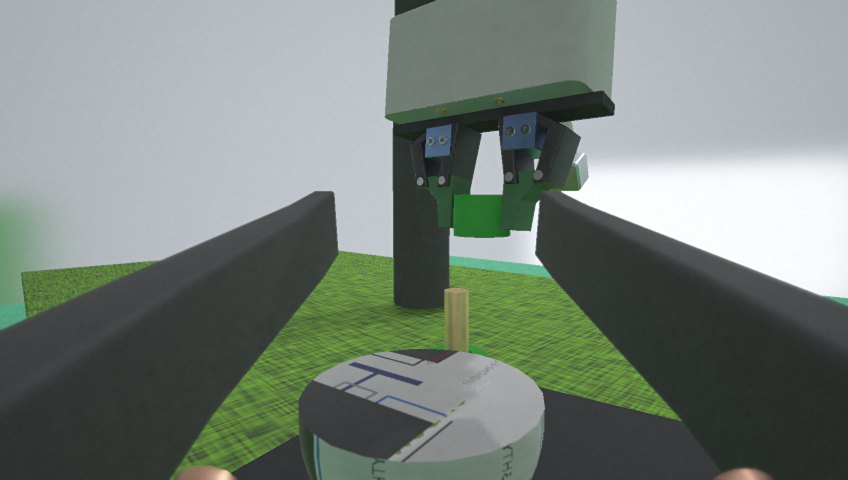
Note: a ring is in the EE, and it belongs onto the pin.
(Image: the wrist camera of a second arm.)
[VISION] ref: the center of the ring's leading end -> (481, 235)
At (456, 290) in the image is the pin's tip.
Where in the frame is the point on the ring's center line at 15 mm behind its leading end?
(482, 207)
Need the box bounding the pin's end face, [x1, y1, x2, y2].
[444, 288, 468, 292]
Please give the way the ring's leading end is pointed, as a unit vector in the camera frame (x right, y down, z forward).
[0.00, 1.00, 0.09]
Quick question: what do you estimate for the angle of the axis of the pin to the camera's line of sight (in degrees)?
78
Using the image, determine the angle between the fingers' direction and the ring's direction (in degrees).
6
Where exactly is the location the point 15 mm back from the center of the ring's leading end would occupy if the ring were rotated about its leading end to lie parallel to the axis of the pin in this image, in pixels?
(481, 207)
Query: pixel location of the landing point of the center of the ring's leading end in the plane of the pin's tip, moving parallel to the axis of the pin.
(481, 283)
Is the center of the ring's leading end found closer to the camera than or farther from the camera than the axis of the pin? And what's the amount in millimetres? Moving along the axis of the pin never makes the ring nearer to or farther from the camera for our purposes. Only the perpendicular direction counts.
Unclear from this view: somewhere between 16 mm farther and 27 mm farther. A closer look or another angle would help.
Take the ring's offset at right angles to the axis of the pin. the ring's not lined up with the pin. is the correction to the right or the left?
to the left
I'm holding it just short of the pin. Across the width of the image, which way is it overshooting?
To the right.
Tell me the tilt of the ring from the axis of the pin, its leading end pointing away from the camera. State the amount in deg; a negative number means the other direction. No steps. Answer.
0
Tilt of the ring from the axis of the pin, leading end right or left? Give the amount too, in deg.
0°
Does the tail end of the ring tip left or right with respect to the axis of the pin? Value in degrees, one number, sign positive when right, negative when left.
0
